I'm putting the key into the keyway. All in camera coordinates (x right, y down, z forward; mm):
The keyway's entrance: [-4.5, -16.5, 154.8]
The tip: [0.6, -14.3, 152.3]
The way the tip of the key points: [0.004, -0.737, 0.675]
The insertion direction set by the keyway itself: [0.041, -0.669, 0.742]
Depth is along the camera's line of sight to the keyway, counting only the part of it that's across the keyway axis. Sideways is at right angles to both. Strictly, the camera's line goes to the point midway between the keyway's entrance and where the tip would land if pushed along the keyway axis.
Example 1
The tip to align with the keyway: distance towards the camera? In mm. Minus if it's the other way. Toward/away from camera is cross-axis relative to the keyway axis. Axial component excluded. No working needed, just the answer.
0
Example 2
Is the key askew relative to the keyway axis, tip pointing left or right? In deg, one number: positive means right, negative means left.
-3
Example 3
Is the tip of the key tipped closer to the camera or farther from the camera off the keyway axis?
Closer
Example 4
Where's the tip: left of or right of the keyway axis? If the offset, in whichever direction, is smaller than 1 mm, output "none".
Right
